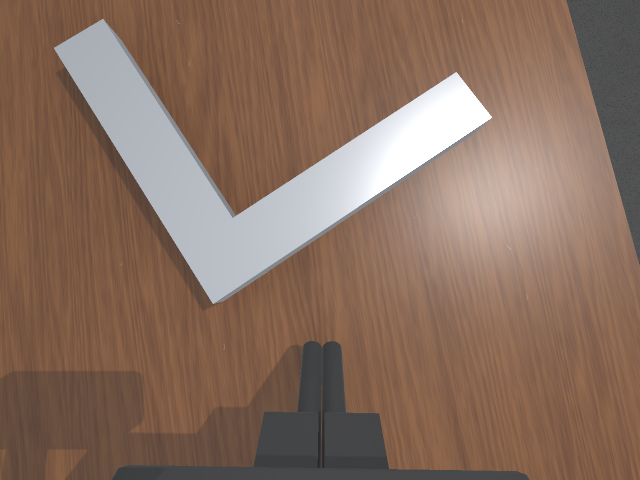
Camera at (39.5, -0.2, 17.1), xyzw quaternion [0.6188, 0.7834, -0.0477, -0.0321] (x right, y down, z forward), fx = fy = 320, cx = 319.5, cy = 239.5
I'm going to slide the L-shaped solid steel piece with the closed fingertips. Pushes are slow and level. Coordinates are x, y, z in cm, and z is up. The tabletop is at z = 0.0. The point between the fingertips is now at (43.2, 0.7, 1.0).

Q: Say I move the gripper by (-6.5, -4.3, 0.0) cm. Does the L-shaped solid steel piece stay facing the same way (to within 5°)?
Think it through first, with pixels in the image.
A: The push goes from (322, 355) to (270, 208).
In the image, it goes mostly up.
The center of mass is at (254, 165).
The push's line passes through the center of mass.
Pushing up, through the center of mass, slides it with almost no turn.
Answer: Yes

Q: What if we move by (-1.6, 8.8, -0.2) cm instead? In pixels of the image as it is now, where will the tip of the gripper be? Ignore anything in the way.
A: (505, 365)
